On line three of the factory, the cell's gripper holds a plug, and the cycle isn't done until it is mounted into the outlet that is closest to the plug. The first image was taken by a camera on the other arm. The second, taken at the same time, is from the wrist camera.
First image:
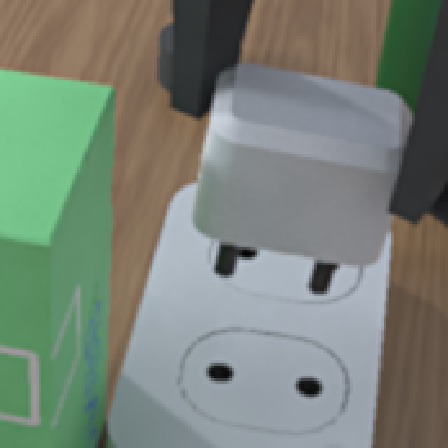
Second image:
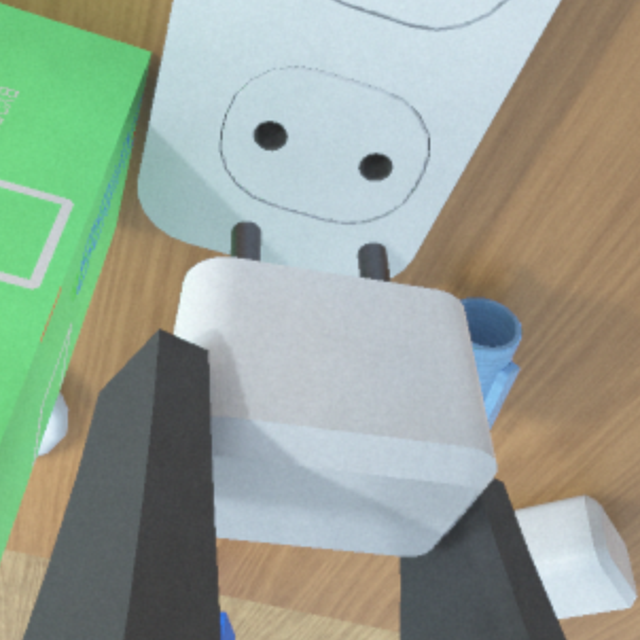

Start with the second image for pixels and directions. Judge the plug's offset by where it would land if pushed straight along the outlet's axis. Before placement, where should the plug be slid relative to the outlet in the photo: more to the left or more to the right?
It should be slid more to the right.

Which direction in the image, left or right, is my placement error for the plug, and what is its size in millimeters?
Left, 1.0 mm

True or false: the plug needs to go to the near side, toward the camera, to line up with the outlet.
False

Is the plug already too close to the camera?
Yes

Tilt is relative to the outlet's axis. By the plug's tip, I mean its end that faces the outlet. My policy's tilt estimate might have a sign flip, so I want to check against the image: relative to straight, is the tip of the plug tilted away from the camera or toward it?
The tip is tilted toward the camera.

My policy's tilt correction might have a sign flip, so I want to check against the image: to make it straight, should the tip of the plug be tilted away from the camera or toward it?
The tip should be tilted away from the camera.

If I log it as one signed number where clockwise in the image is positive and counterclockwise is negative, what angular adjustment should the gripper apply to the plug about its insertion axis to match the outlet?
3°

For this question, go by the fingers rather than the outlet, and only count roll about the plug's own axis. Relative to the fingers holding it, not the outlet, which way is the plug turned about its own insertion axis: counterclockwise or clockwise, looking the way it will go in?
Counterclockwise

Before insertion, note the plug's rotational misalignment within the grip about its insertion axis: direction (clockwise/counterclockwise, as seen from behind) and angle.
Counterclockwise, 24°

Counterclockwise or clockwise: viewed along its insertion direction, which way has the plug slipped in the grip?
It has slipped counterclockwise in the grip.

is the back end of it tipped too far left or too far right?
right
